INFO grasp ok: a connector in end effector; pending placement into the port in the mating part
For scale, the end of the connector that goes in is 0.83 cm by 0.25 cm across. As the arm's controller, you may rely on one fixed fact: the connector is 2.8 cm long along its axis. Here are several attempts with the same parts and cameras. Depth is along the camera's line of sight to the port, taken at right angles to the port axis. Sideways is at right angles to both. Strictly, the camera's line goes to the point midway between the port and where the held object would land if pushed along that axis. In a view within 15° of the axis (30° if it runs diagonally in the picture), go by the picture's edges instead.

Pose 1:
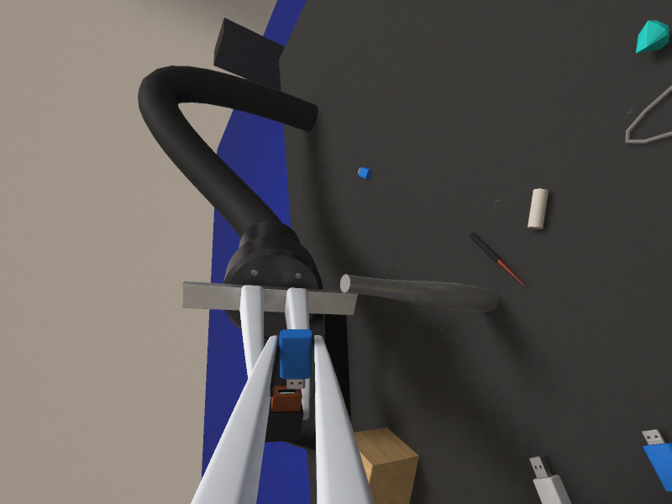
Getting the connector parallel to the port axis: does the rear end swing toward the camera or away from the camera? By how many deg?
1.2° away

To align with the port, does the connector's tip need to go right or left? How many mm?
4 mm left

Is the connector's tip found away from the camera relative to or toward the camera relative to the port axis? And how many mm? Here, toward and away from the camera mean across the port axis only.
0 mm
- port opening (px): [287, 391]
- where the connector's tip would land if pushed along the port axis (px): [295, 391]

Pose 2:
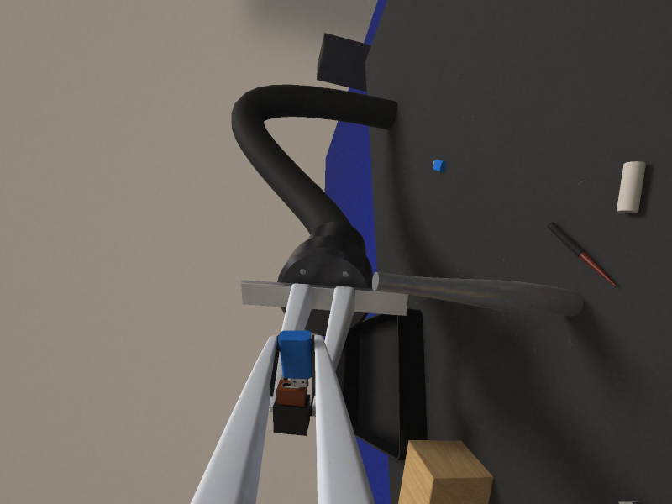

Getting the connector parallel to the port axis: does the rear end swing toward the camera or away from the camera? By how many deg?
4.5° away

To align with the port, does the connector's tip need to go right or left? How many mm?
4 mm left

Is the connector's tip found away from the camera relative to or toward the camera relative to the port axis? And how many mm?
2 mm toward
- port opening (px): [291, 385]
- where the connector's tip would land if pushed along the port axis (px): [299, 387]

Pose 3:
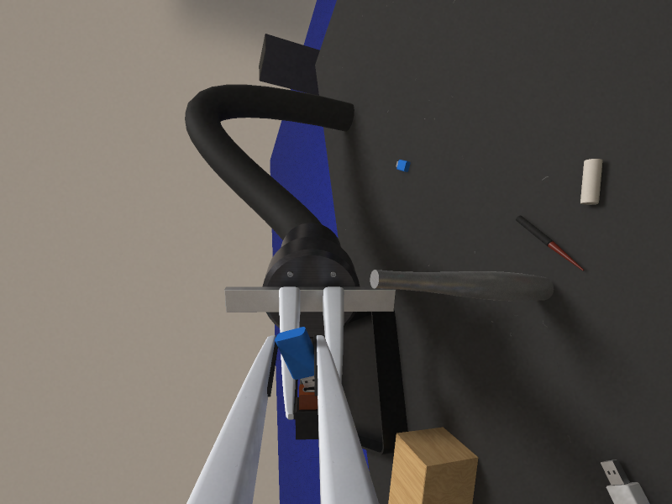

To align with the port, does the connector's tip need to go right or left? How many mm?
0 mm

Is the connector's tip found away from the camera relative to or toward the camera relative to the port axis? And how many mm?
0 mm
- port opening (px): [313, 389]
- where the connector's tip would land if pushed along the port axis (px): [313, 389]

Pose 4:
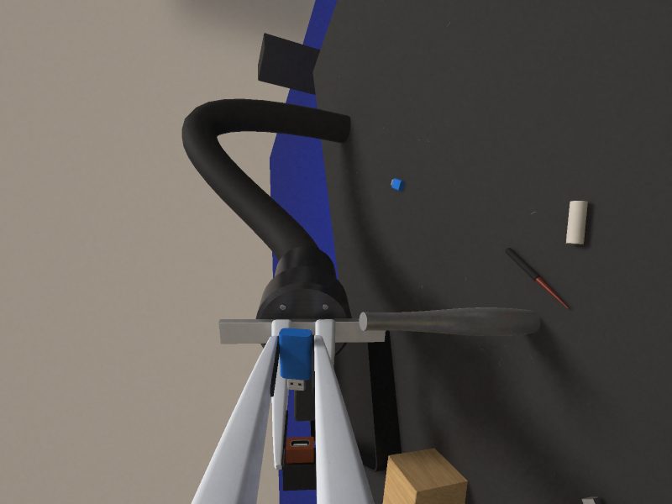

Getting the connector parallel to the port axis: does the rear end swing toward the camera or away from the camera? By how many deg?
3.6° toward

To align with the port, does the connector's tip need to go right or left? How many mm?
1 mm right

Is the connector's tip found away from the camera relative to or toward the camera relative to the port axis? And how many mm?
2 mm away
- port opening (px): [300, 443]
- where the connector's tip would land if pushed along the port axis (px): [296, 440]

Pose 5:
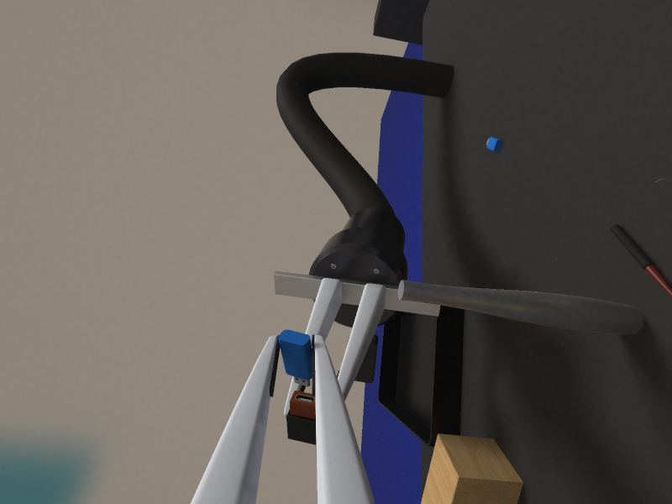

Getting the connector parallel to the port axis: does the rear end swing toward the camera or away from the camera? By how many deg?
3.3° away

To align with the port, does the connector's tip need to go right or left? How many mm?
1 mm right

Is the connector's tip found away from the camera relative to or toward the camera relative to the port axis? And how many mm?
1 mm away
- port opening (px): [304, 398]
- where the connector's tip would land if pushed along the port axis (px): [303, 397]

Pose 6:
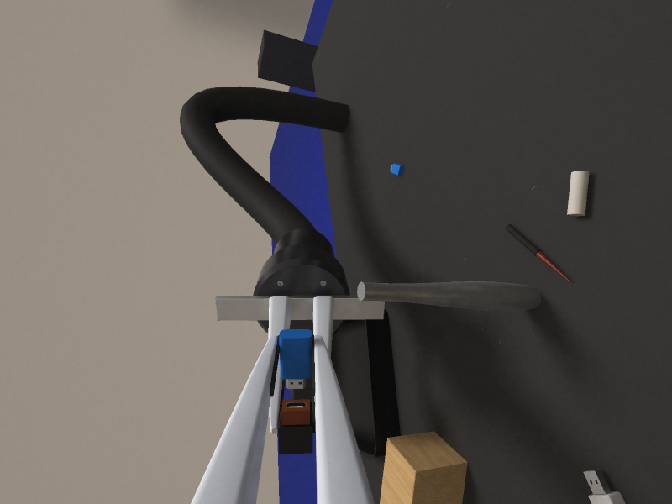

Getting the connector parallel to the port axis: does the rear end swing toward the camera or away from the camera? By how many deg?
0.0°

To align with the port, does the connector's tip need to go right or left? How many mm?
0 mm

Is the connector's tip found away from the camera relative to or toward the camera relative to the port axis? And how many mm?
0 mm
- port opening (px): [296, 405]
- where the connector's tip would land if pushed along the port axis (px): [296, 405]

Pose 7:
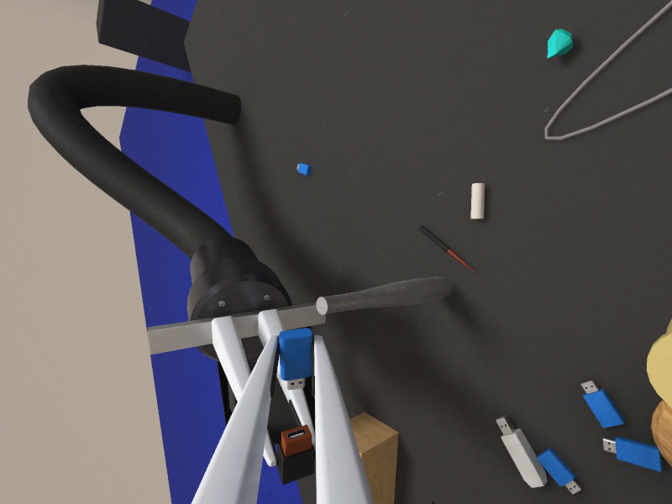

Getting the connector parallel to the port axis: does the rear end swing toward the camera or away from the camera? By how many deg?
1.7° toward

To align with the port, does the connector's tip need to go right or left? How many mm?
1 mm right

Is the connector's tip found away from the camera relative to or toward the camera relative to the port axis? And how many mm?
3 mm away
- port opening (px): [296, 433]
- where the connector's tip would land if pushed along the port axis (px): [294, 429]

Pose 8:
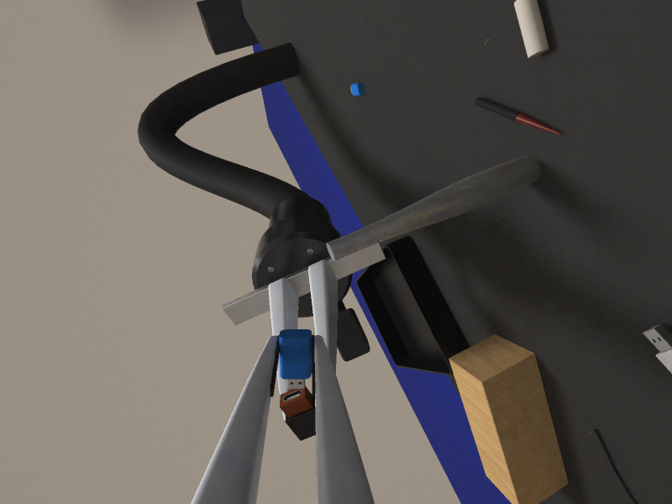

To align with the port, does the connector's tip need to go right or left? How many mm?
3 mm left
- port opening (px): [292, 395]
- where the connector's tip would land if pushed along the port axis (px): [299, 392]
